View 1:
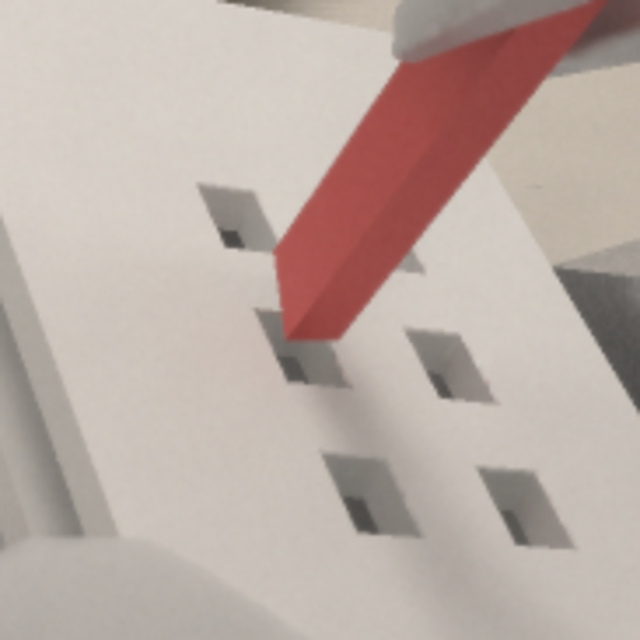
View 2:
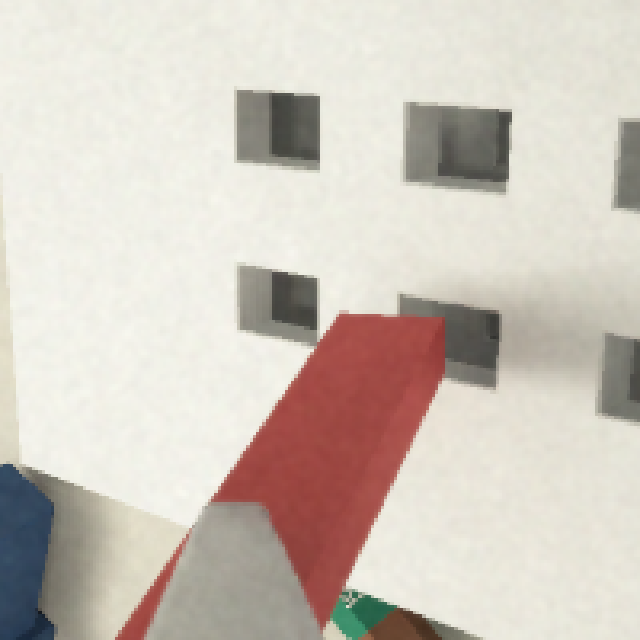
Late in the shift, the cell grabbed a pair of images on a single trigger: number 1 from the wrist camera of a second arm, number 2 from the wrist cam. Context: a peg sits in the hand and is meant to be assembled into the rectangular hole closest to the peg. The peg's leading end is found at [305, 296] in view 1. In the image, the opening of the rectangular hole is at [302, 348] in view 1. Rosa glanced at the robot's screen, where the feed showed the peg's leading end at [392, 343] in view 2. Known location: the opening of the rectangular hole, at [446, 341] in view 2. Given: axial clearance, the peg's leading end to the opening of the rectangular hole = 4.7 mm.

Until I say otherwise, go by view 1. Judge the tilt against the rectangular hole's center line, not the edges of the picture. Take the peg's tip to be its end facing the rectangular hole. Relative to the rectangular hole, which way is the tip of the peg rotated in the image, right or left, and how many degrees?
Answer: Left, 6 degrees
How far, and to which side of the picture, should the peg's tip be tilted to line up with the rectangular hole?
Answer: 6° to the right
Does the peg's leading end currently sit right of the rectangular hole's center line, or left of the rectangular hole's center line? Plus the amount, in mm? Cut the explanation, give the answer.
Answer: left, 2.5 mm
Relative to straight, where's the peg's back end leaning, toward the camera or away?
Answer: It's leaning toward the camera.
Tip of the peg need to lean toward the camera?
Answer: Yes
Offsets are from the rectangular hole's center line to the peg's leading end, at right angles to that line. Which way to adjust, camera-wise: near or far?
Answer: Near.
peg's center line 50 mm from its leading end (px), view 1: [465, 76]
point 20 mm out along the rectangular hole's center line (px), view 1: [365, 217]
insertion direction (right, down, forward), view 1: [-0.32, 0.64, 0.70]
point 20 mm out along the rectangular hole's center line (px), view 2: [335, 376]
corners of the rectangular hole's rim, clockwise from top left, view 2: [400, 295], [499, 314], [494, 389], [398, 366]
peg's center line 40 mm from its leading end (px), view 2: [296, 509]
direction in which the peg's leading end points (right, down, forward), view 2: [0.30, -0.47, 0.83]
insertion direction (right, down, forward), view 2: [0.69, -0.26, 0.67]
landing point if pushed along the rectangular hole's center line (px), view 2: [416, 335]
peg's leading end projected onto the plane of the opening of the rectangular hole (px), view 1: [291, 326]
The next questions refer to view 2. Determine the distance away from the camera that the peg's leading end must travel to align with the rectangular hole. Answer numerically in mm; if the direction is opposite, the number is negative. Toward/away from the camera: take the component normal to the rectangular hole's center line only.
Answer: -4.1
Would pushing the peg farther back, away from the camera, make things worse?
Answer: Yes
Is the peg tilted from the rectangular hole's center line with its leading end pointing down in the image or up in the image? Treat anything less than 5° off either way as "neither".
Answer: up
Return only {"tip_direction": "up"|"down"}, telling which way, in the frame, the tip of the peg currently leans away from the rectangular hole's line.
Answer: {"tip_direction": "up"}
